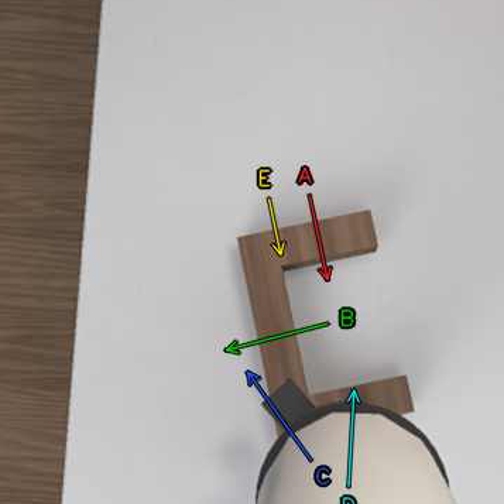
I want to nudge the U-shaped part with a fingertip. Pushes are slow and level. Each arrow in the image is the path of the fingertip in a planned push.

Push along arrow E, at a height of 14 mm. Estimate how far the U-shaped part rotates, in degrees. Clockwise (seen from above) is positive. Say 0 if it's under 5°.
0
